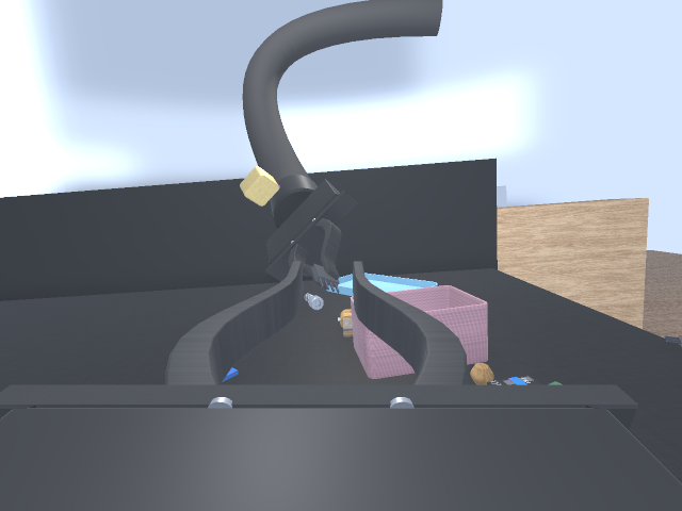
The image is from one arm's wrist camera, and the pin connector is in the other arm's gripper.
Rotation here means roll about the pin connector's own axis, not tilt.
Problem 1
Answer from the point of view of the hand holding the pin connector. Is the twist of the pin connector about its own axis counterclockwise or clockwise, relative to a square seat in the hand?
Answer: Clockwise

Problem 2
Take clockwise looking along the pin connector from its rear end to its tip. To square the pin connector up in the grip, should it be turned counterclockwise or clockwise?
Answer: Counterclockwise

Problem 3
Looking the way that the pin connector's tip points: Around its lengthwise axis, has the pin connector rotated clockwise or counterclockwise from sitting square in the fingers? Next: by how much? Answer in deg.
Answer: Clockwise, 16°

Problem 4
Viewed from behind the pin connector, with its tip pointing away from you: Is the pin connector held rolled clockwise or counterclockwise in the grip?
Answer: Clockwise
